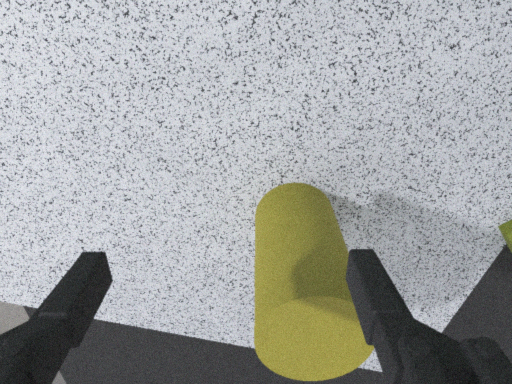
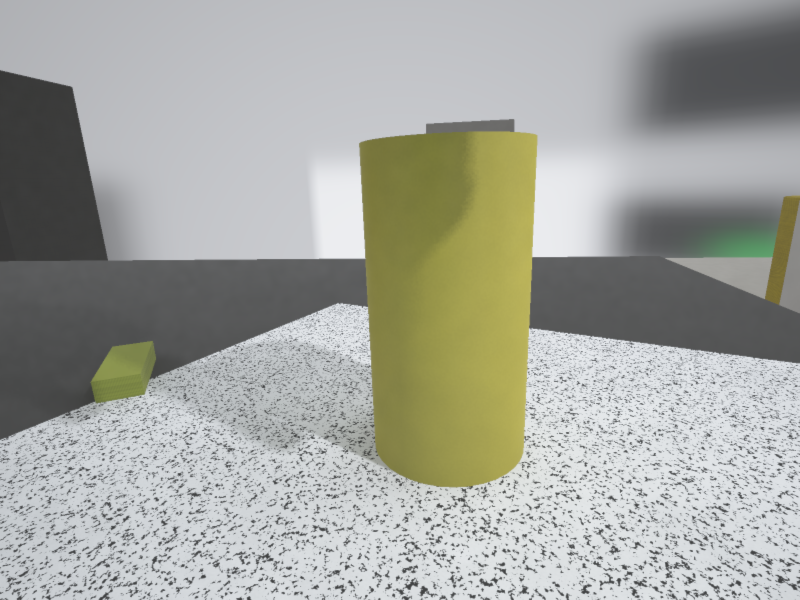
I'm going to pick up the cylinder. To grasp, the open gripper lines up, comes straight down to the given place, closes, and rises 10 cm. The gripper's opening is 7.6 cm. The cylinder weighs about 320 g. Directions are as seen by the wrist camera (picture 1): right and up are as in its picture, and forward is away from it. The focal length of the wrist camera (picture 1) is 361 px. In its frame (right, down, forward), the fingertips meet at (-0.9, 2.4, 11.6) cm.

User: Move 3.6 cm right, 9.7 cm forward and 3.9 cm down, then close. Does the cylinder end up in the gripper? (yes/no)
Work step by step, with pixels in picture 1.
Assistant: Open fingertips: (237, 298) and (366, 296)
Their height above the table: 8.6 cm
Way in: clear.
The fingers overlap it by 3.3 cm from their tips.
Width at the pads: 6.1 cm
Once gripped, the pads press on it head-on.
Weight: about 320 g
Center of mass: (302, 265), 0.3 cm horizontally from the middle of where it's gripped
The pads can hold that.
Answer: yes

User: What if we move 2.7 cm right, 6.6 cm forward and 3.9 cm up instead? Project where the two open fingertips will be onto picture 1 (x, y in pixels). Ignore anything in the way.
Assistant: (217, 162) and (368, 161)

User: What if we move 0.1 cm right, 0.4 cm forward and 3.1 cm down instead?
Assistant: (118, 356) and (347, 354)
